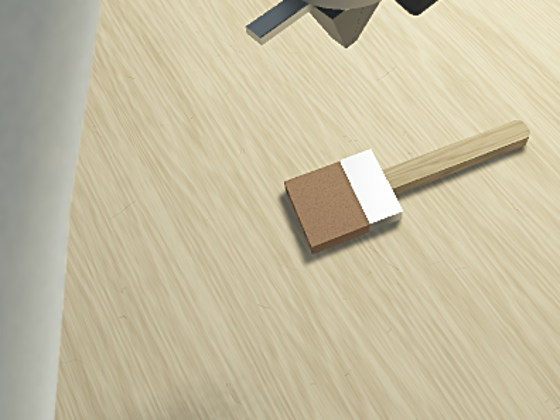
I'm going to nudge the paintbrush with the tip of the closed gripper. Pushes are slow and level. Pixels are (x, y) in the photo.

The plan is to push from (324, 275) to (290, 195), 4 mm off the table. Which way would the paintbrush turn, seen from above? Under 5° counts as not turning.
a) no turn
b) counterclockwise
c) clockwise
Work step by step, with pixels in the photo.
In the photo, it goes mostly up.
The center of mass is at (387, 183).
The push's line passes left of the center of mass.
Pushing up, left of the center of mass, turns it clockwise.
Answer: c
